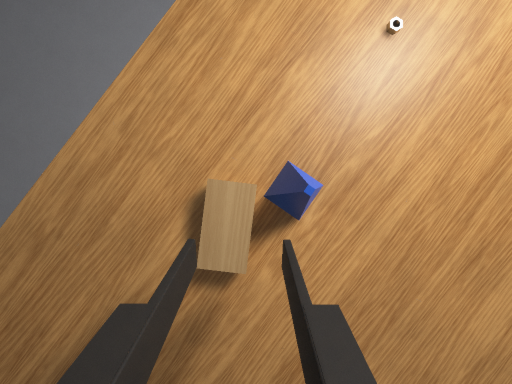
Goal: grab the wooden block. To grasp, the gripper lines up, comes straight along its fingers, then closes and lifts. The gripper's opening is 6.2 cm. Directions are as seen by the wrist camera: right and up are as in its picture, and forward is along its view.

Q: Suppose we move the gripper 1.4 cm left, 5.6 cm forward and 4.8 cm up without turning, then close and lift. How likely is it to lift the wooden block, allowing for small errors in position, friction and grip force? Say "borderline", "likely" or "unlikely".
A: likely

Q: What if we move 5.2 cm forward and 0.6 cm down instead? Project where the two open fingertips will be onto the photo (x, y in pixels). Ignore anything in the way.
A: (211, 243) and (275, 243)

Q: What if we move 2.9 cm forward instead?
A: (205, 243) and (278, 243)

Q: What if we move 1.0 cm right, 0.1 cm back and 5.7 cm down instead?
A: (210, 331) and (295, 331)

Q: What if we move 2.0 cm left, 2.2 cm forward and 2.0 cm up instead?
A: (179, 220) and (254, 221)
